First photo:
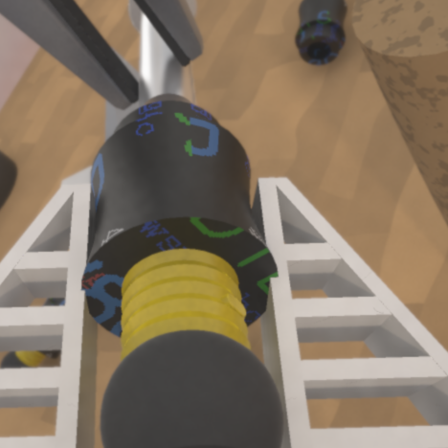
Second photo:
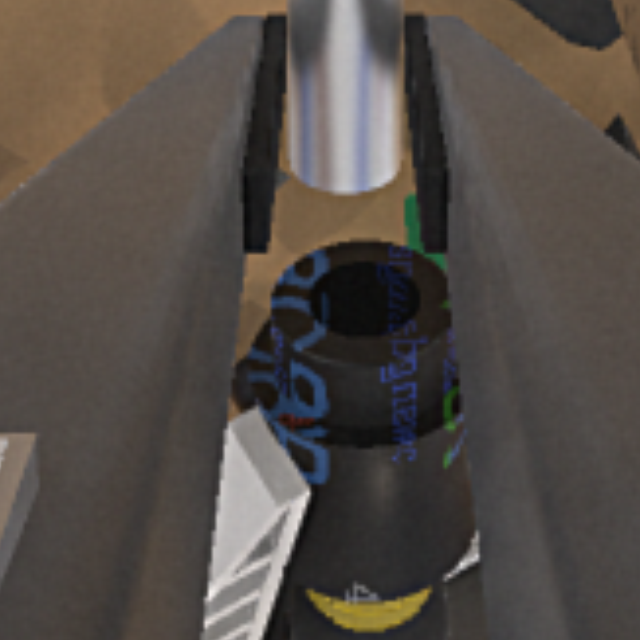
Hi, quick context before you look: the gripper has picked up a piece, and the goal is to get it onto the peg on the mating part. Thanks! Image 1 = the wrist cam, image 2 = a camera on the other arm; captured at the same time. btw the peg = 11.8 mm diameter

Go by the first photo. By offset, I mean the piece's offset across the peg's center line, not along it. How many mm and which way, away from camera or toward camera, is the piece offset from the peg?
3.7 mm toward the camera.
